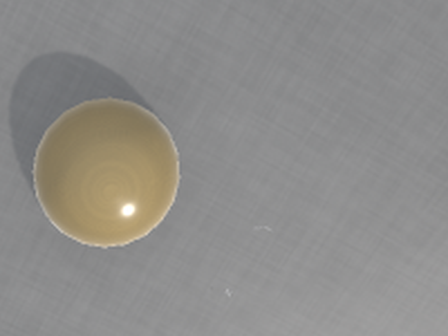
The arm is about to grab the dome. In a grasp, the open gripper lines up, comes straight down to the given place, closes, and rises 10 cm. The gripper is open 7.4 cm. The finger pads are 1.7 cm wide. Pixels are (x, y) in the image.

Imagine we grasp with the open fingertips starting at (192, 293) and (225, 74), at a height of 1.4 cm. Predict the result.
The fingers miss it, and close on air.
